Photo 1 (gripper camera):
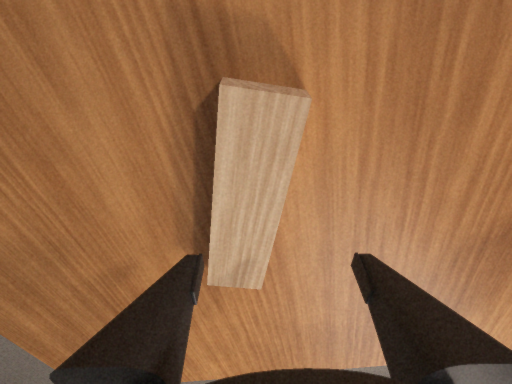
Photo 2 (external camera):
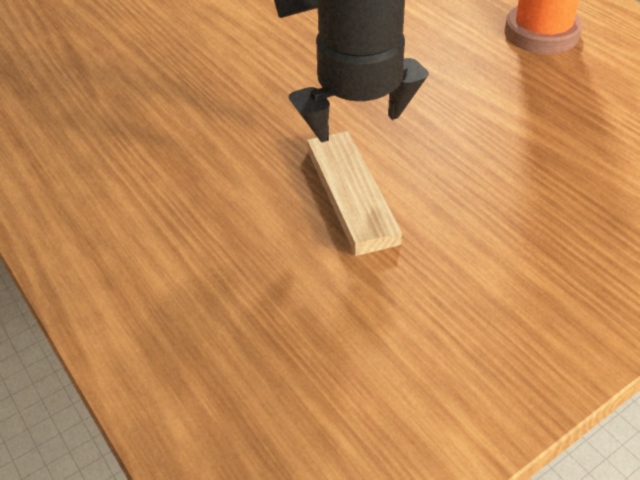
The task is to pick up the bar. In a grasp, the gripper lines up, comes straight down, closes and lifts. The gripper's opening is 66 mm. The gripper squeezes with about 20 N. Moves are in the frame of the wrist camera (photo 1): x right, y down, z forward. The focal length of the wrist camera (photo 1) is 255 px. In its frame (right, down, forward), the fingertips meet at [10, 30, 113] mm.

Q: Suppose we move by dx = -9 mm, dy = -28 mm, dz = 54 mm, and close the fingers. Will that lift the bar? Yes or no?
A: Yes
